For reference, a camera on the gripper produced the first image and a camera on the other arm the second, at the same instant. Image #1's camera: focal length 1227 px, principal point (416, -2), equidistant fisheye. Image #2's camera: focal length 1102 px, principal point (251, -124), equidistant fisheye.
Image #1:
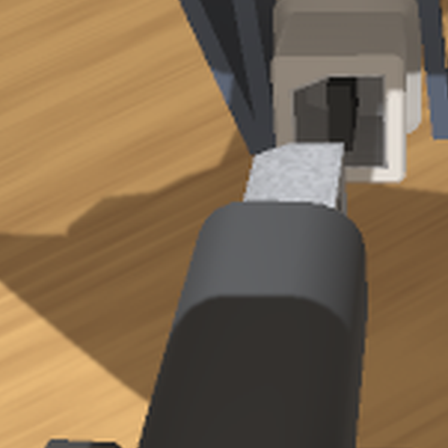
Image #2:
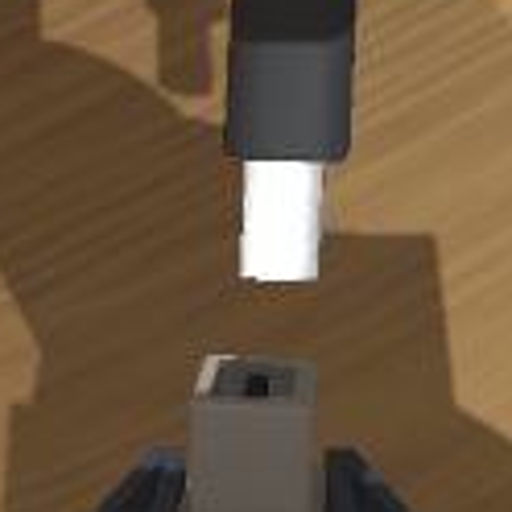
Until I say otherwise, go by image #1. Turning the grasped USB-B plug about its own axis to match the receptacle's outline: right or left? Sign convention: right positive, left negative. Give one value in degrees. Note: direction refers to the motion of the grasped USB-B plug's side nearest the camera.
0

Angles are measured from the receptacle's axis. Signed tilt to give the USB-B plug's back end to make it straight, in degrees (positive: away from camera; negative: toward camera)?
-8°

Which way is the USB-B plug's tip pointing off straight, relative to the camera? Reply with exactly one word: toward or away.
toward

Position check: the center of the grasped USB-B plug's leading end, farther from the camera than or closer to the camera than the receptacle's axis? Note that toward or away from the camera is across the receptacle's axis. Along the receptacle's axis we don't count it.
farther
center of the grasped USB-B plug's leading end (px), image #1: (301, 182)
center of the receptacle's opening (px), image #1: (339, 122)
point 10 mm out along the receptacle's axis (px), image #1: (331, 169)
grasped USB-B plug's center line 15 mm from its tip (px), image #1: (280, 298)
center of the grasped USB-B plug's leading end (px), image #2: (280, 273)
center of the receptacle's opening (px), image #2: (255, 380)
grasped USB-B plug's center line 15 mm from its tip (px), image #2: (288, 125)
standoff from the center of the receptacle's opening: 12.0 mm
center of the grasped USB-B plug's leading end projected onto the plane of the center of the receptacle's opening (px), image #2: (278, 380)
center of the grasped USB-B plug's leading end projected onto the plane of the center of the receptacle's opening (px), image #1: (313, 124)
